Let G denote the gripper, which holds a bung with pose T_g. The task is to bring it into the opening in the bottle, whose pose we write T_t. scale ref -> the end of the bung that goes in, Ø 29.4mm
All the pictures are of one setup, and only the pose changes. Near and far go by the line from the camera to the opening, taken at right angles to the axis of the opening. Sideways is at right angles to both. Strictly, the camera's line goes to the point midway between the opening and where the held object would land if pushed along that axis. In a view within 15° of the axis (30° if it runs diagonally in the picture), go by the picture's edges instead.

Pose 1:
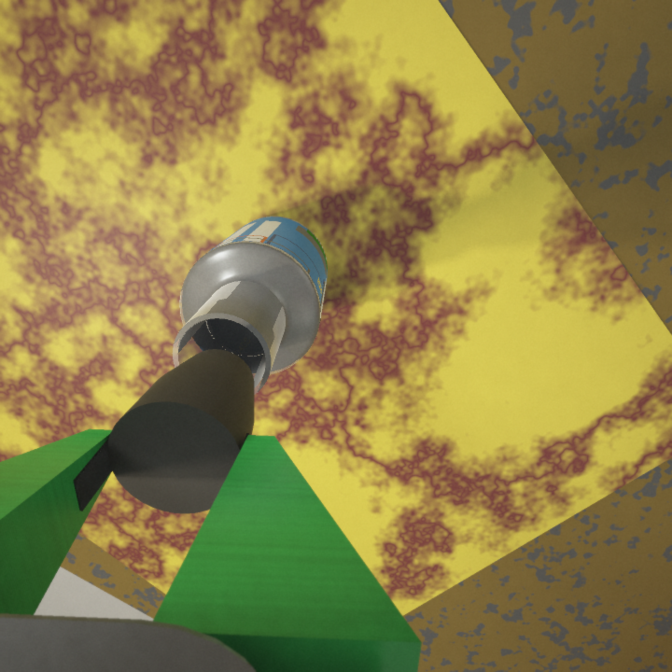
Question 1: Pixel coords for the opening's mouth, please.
(221, 359)
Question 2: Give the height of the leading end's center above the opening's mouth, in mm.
14.8 mm

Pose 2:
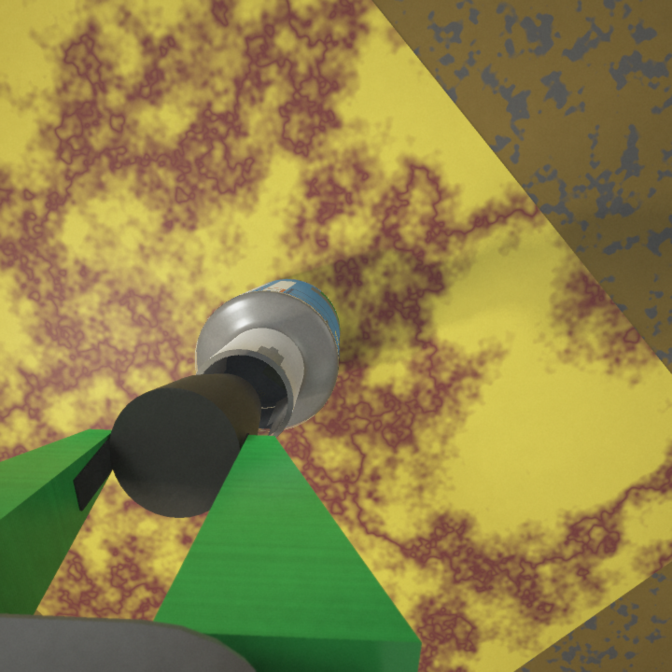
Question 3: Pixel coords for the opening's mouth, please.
(241, 400)
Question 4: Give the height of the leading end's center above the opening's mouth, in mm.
4.0 mm

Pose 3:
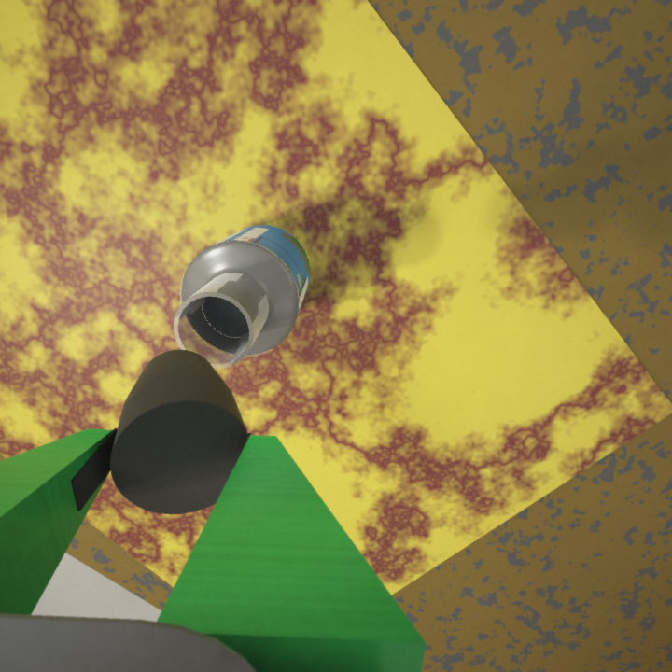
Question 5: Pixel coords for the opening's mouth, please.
(213, 331)
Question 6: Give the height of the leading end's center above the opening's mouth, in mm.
54.1 mm

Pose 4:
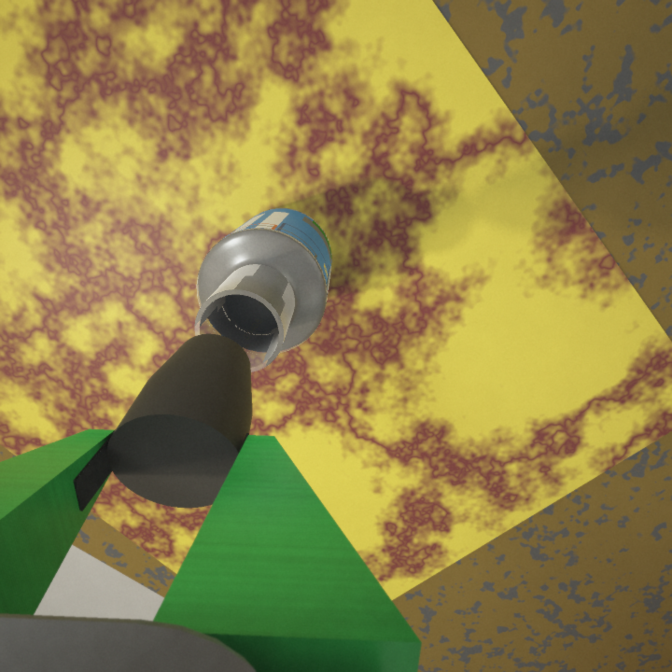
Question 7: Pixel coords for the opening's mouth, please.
(239, 332)
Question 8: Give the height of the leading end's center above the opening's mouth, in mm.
34.4 mm

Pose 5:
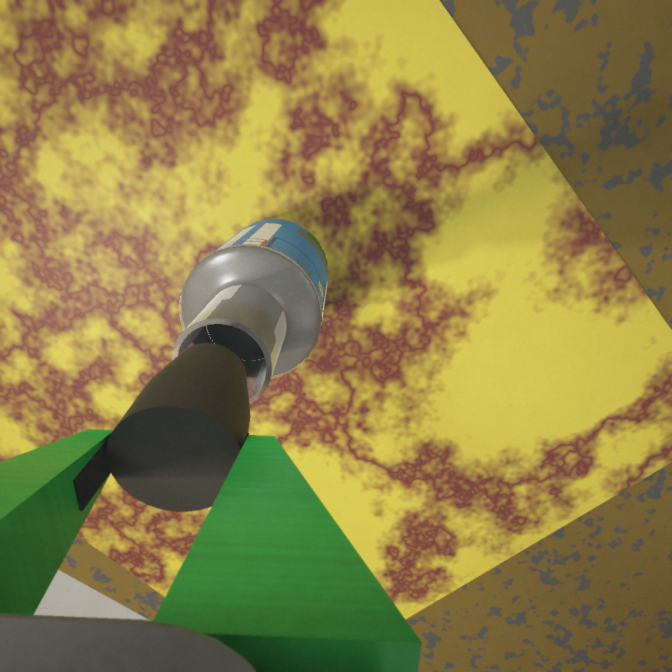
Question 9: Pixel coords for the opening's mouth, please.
(221, 365)
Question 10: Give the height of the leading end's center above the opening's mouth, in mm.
12.1 mm

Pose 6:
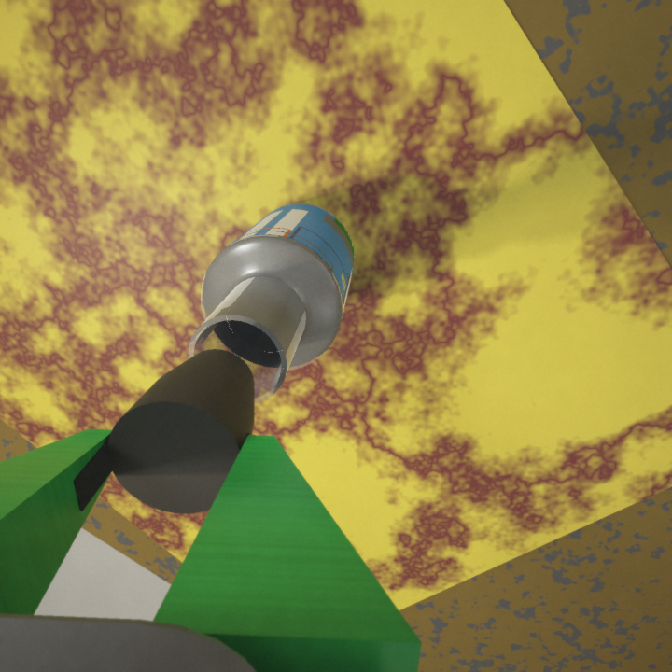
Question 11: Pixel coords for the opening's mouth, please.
(237, 361)
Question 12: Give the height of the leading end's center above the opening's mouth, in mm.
12.6 mm

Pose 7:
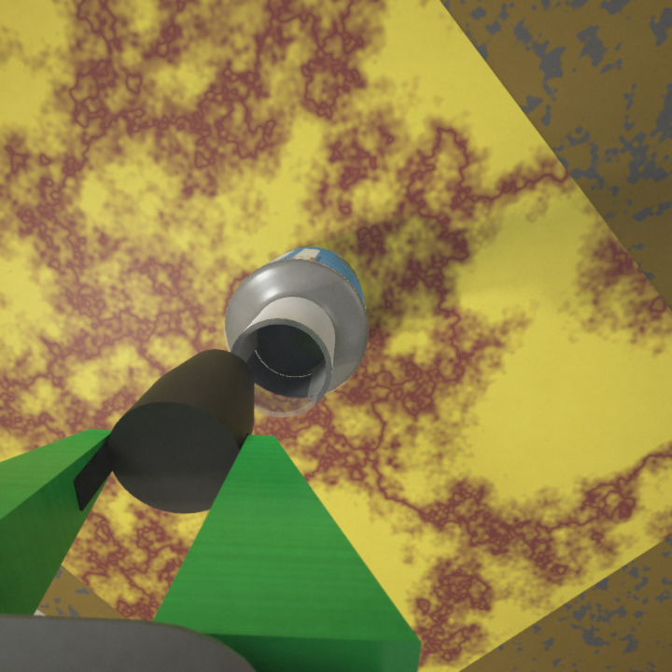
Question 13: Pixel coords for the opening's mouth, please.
(280, 369)
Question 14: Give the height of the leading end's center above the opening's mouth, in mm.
6.9 mm

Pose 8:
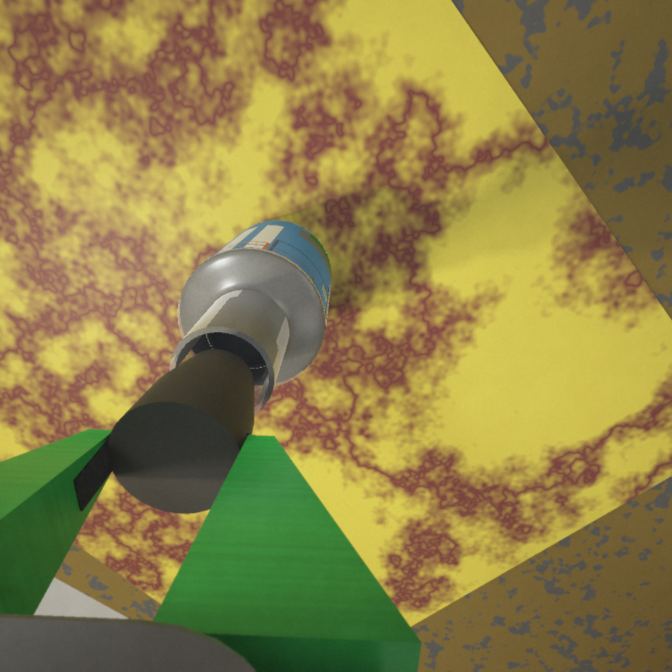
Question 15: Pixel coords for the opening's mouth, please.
(222, 375)
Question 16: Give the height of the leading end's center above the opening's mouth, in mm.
4.1 mm
